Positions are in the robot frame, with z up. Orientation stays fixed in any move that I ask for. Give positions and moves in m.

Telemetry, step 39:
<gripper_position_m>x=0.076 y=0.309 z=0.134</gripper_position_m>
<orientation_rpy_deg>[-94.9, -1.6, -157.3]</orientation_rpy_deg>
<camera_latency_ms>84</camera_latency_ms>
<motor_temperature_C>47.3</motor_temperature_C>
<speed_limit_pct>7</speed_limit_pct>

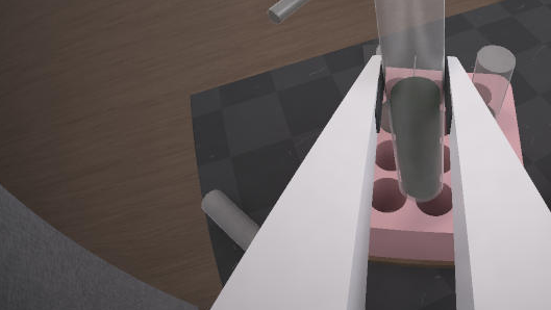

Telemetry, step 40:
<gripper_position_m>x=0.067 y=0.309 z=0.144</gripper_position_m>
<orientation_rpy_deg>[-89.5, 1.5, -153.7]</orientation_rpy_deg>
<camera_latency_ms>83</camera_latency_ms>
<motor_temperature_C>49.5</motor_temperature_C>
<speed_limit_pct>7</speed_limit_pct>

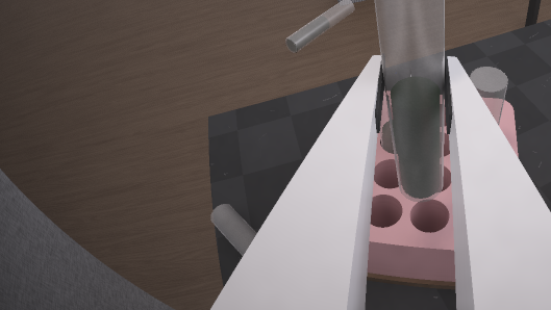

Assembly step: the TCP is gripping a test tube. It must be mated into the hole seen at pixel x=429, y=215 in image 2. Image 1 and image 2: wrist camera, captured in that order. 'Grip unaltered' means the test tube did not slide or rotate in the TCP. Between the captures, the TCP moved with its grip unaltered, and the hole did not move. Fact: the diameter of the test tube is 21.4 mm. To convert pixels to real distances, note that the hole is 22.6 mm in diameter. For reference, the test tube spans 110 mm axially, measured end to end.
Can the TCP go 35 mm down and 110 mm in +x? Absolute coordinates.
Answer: x=0.177 y=0.309 z=0.109
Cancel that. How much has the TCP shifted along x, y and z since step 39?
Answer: x=-0.009 y=0.000 z=0.010
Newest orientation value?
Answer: [-89.5, 1.5, -153.7]
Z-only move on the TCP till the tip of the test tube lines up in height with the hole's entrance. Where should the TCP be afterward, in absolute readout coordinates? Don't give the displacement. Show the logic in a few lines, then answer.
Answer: Now at x=0.067 y=0.309 z=0.144
Move by x=0.000 y=0.000 z=-0.040
x: 0.067 + 0.000 = 0.067
y: 0.309 + 0.000 = 0.309
z: 0.144 - 0.040 = 0.104
=> x=0.067 y=0.309 z=0.104
